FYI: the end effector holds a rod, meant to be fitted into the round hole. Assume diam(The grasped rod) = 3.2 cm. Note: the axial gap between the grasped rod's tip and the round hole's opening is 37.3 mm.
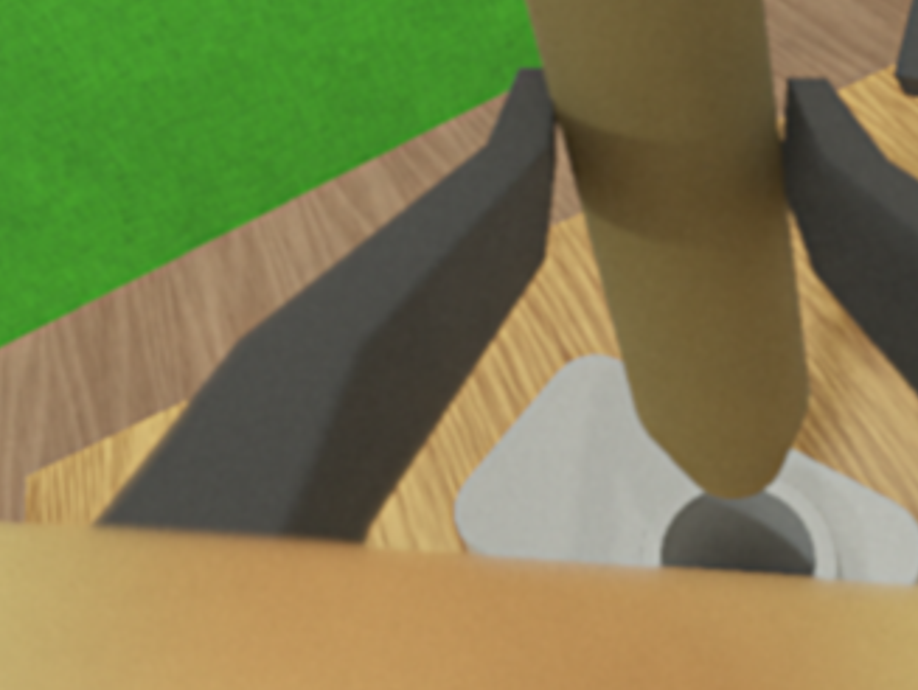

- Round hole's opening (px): (736, 557)
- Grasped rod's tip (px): (732, 451)
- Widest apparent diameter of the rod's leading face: 105 px
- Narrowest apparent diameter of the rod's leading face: 92 px
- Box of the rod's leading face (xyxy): [680, 407, 784, 499]
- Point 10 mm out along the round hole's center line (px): (728, 531)
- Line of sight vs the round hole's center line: 30°
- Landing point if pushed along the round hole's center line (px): (760, 556)
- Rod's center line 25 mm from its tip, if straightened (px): (709, 368)
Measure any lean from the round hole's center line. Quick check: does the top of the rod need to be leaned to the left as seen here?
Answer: Yes.
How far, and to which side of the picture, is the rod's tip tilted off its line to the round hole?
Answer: 2° to the left
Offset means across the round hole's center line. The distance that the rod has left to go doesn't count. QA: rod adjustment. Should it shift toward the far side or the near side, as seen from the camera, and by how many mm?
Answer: Far side, 1.0 mm
